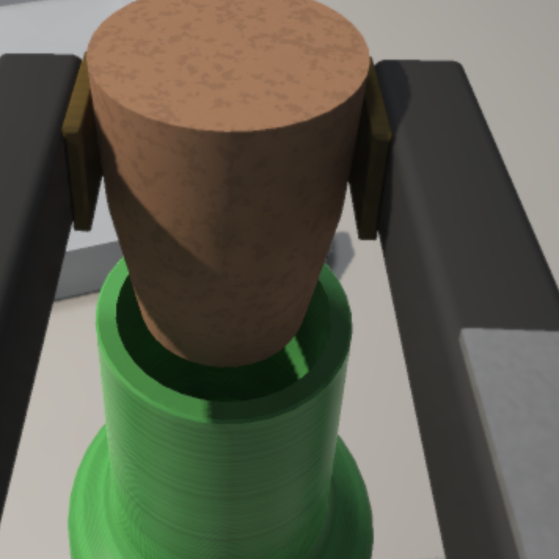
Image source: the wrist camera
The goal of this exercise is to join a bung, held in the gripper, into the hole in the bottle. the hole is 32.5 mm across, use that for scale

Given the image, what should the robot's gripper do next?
It's lined up and straight, so push it straight in.

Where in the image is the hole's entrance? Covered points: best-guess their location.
(222, 307)

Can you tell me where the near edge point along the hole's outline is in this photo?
(221, 401)

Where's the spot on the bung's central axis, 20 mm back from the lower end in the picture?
(224, 196)

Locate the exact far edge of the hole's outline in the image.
(224, 232)

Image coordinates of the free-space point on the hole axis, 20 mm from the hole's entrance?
(224, 208)

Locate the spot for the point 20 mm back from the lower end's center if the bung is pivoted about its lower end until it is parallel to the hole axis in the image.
(224, 196)

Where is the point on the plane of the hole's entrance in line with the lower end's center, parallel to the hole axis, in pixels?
(222, 307)
